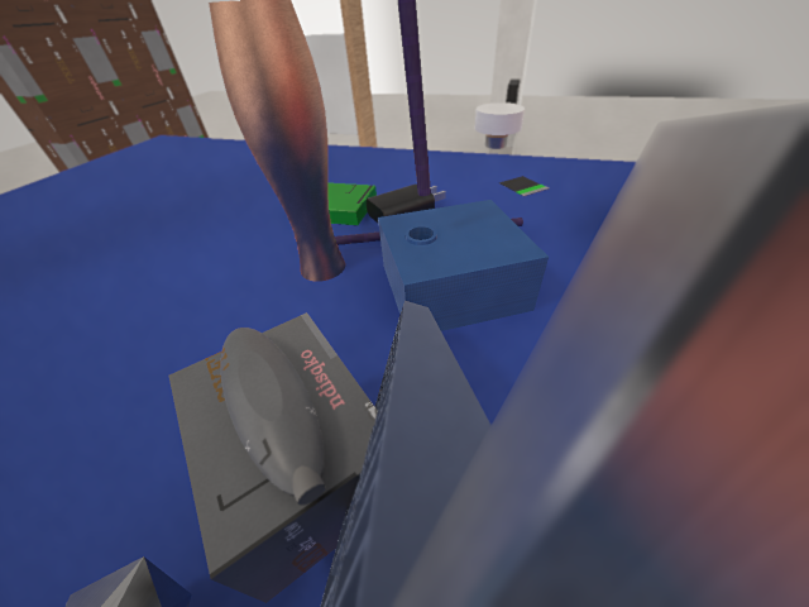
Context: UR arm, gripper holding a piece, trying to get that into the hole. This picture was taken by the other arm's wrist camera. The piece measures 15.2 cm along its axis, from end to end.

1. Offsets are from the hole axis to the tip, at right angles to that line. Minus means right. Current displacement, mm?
-2 mm
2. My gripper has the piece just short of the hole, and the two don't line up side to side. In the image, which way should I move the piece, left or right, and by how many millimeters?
Left, 2 mm
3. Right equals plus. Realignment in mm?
-2 mm
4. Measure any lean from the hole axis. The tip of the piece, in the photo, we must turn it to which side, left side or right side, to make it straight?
left
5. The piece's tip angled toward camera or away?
away
